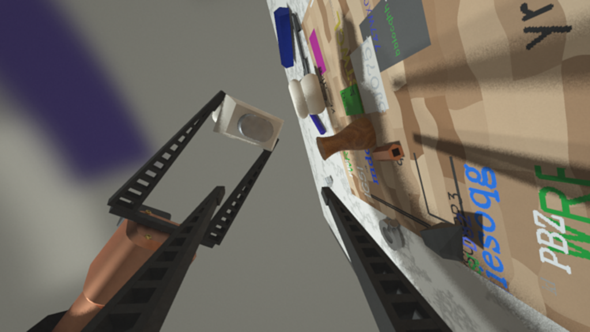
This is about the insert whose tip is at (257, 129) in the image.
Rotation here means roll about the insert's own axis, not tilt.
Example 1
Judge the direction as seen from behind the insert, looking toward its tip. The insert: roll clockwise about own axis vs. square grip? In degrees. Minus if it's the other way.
17
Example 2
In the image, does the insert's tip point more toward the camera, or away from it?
toward
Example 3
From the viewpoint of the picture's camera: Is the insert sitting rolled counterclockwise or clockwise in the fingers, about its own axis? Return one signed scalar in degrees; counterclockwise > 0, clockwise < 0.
17
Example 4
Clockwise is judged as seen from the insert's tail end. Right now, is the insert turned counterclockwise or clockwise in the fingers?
clockwise
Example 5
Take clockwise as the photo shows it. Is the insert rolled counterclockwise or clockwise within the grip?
counterclockwise
